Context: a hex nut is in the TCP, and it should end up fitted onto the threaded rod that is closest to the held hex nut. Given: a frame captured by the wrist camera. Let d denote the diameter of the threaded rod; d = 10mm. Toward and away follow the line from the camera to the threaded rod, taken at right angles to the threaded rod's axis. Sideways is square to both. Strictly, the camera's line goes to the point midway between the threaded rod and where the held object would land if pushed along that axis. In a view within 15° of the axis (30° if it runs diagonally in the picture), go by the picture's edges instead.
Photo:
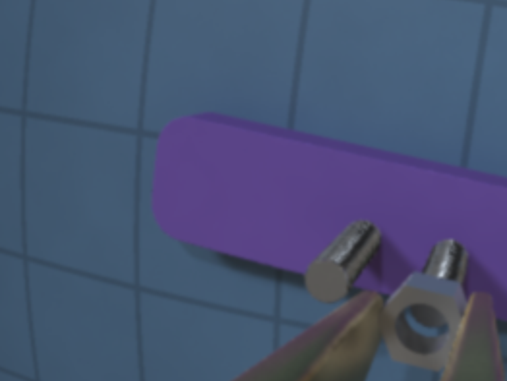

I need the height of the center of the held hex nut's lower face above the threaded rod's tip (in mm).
3 mm
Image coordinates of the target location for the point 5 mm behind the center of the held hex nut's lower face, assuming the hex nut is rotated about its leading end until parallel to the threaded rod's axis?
[426, 322]
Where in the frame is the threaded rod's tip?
[432, 307]
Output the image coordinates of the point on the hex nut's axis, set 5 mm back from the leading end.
[425, 322]
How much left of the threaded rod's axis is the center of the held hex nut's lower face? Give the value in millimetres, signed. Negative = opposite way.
0
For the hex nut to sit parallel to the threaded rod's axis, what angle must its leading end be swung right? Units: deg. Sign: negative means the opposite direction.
-3.1
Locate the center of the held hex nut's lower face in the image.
[430, 313]
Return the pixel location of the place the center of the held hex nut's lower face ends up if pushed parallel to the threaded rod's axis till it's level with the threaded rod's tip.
[432, 307]
